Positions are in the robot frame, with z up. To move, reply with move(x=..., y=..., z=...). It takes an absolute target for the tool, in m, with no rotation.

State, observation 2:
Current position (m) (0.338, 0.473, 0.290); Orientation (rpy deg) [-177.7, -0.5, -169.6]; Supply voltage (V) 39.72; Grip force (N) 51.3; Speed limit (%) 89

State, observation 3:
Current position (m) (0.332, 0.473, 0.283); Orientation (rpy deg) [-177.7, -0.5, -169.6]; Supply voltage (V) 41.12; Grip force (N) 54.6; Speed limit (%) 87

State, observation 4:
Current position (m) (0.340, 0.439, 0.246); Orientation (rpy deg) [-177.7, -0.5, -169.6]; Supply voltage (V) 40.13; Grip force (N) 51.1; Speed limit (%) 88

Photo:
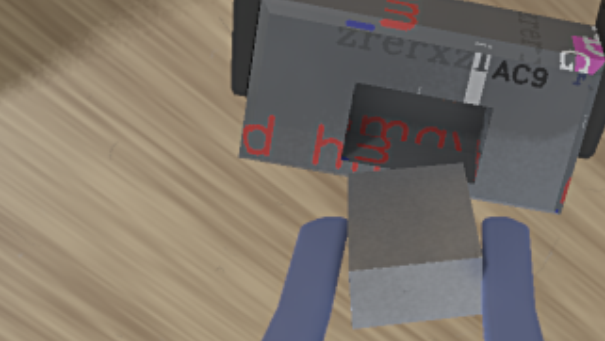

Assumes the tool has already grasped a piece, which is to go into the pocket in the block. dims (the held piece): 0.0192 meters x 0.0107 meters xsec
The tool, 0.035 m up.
move(x=0.340, y=0.439, z=0.281)
